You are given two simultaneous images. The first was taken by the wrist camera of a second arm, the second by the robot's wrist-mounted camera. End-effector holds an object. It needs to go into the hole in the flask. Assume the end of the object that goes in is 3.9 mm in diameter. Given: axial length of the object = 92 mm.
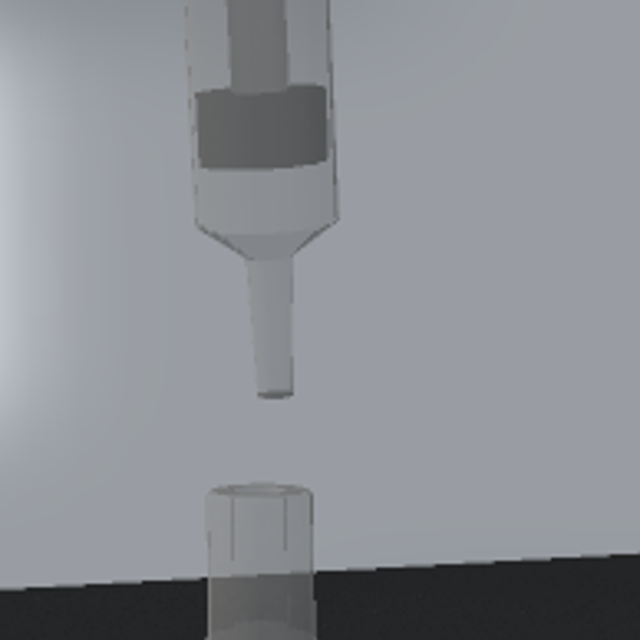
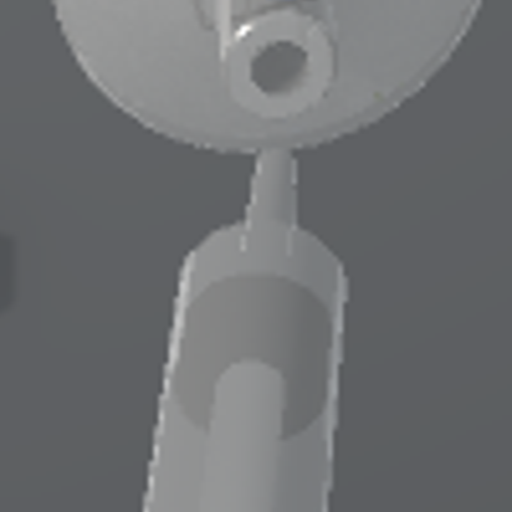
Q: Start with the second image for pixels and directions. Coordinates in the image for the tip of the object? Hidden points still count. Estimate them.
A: (276, 165)
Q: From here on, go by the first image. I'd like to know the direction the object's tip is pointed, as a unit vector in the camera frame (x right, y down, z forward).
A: [0.06, 0.98, 0.18]
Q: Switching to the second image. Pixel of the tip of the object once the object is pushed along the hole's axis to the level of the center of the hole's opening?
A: (272, 111)
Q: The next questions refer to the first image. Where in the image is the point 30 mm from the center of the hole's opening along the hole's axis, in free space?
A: (255, 150)
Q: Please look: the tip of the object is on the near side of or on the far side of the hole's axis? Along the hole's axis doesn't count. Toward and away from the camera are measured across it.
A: near side
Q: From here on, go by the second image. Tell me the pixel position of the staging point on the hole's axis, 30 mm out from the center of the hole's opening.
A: (298, 268)
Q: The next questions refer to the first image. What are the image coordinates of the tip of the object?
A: (275, 394)
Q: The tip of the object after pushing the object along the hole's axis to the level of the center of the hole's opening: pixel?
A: (276, 495)
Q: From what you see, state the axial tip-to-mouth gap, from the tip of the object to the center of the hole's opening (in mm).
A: 8.7 mm
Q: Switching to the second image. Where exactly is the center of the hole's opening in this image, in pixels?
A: (279, 68)
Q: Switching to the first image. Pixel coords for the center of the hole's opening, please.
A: (259, 490)
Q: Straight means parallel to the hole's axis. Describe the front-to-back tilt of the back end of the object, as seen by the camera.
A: Leaning toward the camera
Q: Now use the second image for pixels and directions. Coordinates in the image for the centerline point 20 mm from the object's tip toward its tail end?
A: (257, 329)
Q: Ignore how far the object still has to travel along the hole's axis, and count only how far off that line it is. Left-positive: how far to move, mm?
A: -0.9 mm
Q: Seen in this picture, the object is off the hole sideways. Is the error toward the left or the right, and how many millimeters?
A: Toward the left, 0.9 mm
